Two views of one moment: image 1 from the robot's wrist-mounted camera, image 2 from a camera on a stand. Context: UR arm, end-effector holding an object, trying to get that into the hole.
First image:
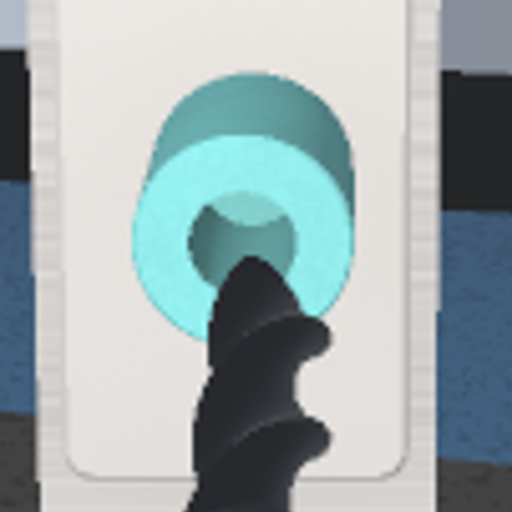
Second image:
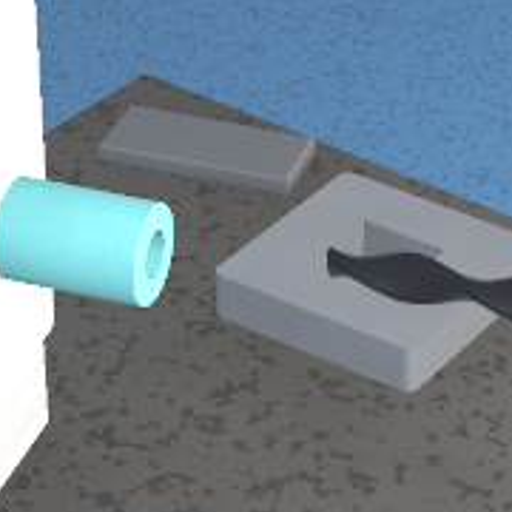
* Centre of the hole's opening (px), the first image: (242, 243)
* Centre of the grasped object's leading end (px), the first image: (272, 307)
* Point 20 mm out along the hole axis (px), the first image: (234, 304)
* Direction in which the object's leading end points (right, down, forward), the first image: [0.00, -0.23, 0.97]
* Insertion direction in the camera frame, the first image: [0.00, -0.22, 0.97]
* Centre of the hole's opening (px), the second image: (155, 255)
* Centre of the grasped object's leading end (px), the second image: (331, 262)
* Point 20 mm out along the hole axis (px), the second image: (254, 275)
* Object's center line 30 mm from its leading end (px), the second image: (486, 292)
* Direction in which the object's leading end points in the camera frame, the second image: [-0.96, -0.20, 0.22]
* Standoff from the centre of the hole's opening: 33.9 mm
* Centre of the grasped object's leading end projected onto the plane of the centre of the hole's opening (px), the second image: (161, 229)
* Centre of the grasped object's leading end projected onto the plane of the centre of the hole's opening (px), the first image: (281, 203)
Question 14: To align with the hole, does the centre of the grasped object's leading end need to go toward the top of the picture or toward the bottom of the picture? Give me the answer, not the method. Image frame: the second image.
Down
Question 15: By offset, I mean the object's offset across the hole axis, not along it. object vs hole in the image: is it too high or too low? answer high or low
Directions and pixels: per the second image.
high
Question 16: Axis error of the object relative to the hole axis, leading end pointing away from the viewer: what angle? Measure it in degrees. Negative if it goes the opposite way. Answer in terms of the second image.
0
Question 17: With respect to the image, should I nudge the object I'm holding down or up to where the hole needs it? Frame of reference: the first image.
down
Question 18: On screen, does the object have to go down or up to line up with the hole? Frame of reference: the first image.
Down
